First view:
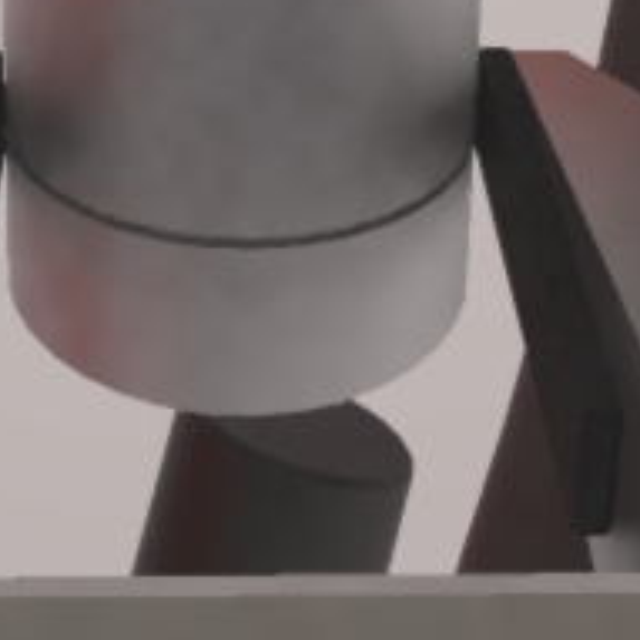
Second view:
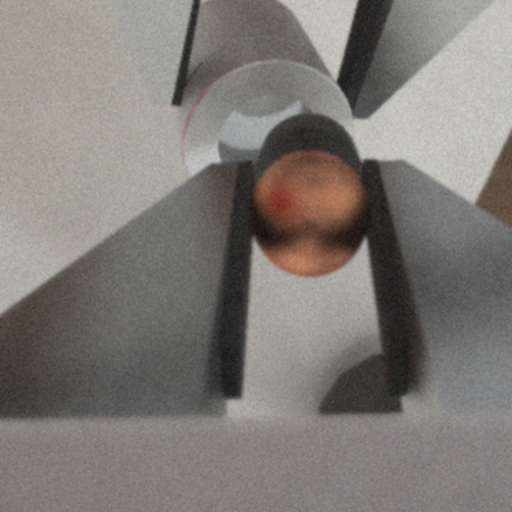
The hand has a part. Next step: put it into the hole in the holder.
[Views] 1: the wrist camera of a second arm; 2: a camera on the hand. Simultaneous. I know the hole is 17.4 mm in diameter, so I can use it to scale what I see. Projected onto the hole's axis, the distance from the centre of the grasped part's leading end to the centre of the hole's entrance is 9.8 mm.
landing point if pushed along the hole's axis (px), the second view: (296, 133)
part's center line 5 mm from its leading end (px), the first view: (278, 497)
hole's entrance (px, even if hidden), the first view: (236, 261)
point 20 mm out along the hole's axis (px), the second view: (293, 210)
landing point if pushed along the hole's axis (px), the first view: (302, 281)
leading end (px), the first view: (298, 418)
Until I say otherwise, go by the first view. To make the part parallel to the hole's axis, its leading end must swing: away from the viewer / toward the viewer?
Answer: toward
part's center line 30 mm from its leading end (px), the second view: (309, 212)
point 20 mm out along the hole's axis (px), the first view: (232, 529)
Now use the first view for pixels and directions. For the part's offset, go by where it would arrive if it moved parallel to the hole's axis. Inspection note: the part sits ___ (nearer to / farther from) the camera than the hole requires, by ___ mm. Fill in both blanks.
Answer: Nearer to, 2 mm
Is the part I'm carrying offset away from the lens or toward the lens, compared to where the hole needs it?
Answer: It's offset toward the lens.
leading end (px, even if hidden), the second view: (308, 163)
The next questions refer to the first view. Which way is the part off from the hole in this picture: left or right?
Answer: right
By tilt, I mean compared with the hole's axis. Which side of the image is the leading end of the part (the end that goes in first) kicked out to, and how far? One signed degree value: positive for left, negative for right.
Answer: -14°
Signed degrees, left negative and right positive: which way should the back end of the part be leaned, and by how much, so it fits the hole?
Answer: +14°
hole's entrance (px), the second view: (270, 142)
